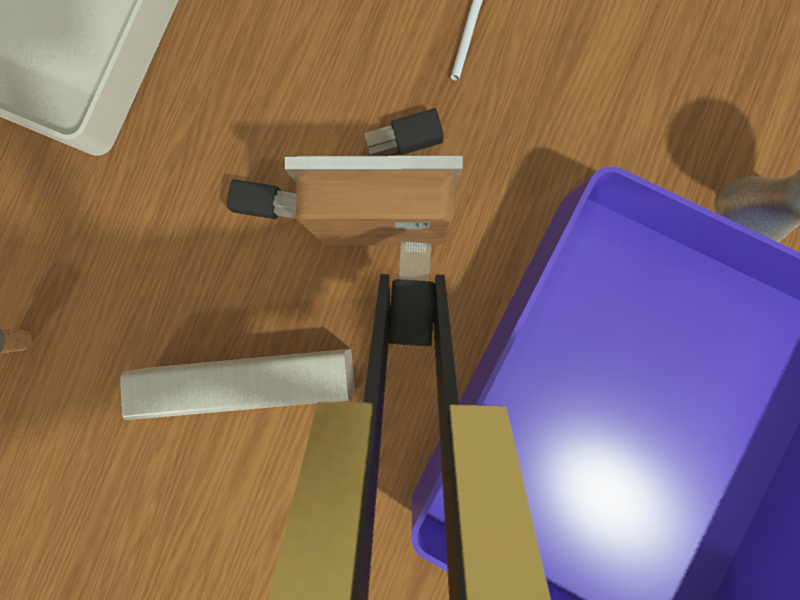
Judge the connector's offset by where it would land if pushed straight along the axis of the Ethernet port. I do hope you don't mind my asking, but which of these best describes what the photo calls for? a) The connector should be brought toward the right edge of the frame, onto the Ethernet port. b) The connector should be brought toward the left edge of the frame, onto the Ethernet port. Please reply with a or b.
b
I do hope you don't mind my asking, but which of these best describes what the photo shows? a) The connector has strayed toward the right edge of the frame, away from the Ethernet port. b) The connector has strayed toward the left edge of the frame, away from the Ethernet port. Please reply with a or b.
a
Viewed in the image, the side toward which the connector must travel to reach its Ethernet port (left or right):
Left
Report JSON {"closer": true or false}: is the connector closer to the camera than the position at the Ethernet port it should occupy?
{"closer": true}
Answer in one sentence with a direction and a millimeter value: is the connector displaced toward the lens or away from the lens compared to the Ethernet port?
It is displaced 6.5 mm toward the lens.
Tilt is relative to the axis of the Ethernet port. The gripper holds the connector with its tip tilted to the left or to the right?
The tip is tilted to the right.
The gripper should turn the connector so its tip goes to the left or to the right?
So the tip goes to the left.
